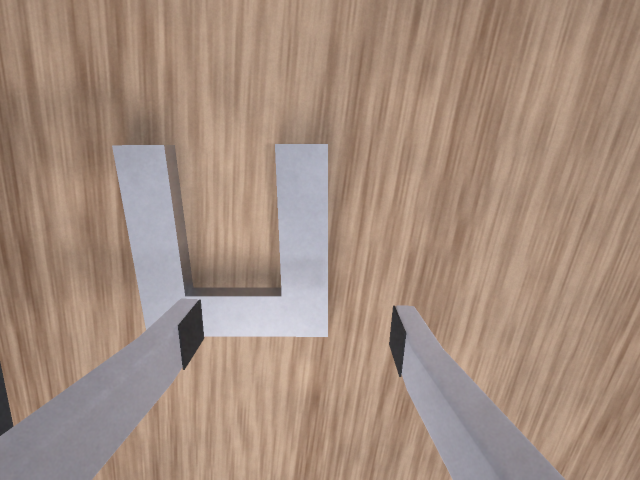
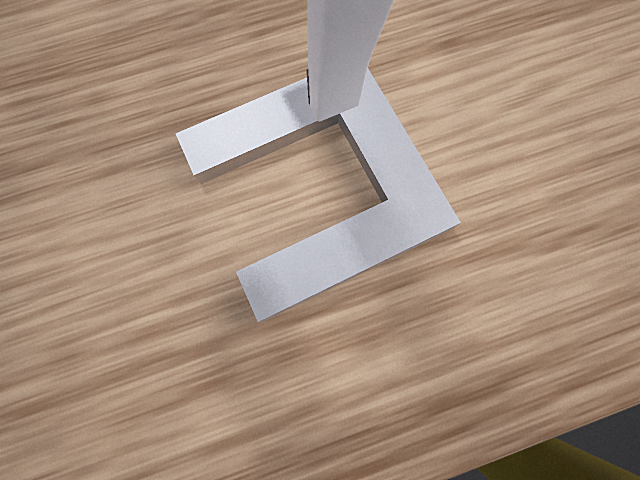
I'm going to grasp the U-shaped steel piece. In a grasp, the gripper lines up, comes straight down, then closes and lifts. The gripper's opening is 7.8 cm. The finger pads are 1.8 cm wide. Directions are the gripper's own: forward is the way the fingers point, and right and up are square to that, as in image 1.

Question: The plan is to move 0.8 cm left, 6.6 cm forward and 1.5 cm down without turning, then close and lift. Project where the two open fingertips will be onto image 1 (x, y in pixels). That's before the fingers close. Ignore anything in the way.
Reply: [230, 285] and [355, 289]

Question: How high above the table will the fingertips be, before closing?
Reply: 0.6 cm

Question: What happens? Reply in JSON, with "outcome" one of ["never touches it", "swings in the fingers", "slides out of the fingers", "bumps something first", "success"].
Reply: {"outcome": "bumps something first"}
